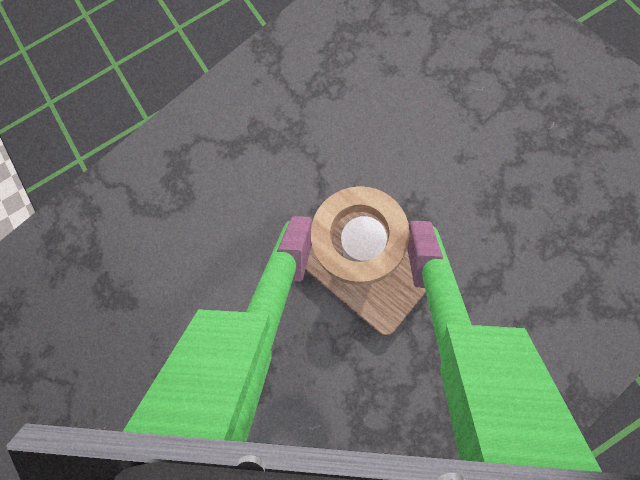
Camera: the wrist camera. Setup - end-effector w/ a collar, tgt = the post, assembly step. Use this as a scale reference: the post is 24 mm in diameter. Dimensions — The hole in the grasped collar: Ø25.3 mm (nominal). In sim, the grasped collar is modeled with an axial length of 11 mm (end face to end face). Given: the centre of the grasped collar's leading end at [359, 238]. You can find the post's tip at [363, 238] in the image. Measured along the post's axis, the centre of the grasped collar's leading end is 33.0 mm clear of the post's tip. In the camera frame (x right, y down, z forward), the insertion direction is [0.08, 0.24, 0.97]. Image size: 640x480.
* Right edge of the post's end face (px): [386, 237]
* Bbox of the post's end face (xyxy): [341, 216, 386, 260]
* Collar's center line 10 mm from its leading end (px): [359, 233]
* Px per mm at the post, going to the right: 1.9
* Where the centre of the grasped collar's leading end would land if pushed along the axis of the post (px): [359, 253]
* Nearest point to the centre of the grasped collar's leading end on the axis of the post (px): [365, 220]
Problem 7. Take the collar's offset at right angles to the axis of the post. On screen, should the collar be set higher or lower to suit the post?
higher
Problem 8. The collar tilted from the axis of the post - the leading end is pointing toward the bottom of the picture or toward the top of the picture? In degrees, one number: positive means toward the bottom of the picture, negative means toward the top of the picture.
0
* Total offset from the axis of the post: 8.8 mm
